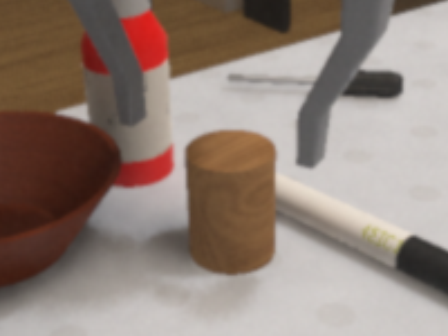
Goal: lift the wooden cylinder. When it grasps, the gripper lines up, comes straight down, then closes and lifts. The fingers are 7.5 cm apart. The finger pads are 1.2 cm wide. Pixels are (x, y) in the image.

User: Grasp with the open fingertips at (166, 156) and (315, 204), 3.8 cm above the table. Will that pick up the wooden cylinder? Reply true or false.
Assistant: true
